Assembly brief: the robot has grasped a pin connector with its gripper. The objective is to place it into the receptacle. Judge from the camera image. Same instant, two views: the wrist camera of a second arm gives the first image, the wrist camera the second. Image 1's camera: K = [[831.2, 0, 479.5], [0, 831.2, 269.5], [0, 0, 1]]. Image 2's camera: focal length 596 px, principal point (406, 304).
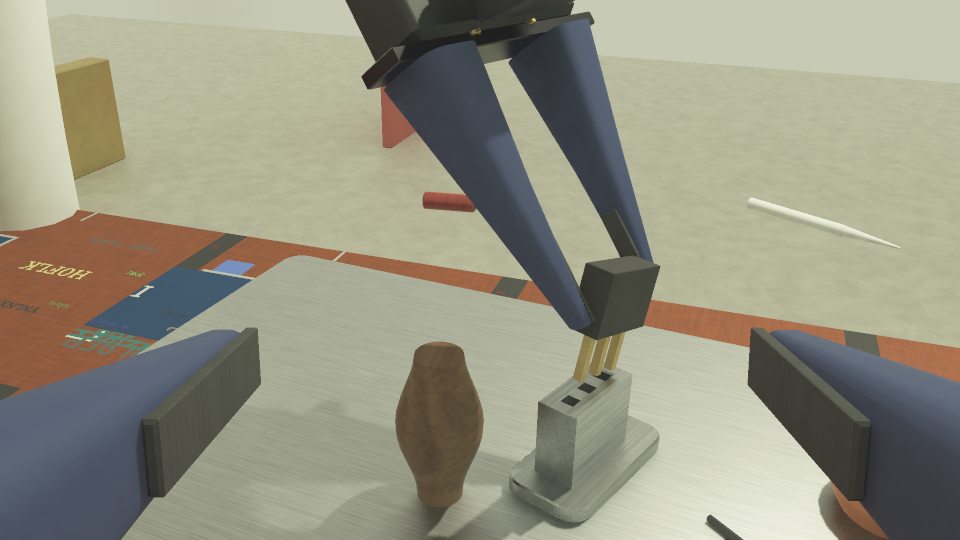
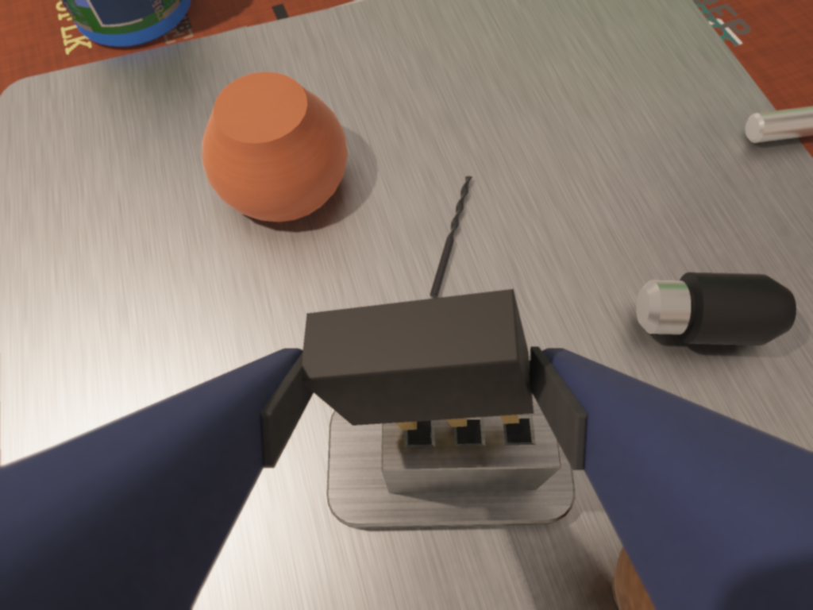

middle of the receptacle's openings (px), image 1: (586, 386)
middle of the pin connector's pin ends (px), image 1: (594, 373)
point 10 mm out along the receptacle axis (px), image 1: (588, 365)
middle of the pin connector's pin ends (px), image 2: (459, 419)
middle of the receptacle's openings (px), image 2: (469, 430)
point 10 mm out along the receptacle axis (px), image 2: (472, 420)
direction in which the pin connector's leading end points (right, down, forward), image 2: [0.27, 0.46, 0.85]
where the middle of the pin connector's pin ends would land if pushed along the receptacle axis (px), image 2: (457, 425)
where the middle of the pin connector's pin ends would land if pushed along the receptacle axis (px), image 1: (593, 385)
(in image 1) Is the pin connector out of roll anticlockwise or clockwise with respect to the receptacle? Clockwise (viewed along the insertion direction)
clockwise
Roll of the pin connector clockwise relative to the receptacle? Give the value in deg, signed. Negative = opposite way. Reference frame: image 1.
2
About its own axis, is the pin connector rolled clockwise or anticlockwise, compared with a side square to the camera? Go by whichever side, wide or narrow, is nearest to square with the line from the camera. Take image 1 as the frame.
clockwise
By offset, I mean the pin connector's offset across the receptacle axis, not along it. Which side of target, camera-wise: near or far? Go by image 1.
Far.
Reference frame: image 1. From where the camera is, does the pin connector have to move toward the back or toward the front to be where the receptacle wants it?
front
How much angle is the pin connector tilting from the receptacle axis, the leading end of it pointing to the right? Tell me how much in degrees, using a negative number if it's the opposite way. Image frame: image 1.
-10
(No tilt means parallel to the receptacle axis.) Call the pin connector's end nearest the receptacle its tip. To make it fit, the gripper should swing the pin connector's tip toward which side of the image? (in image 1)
Right
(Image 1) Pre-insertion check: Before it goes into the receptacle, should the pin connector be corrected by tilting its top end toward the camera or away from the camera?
Its top end should be tilted 11° toward the camera.
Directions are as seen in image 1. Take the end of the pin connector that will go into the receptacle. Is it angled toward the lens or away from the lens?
Toward the lens
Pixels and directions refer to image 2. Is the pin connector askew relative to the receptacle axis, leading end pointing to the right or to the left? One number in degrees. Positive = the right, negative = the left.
14
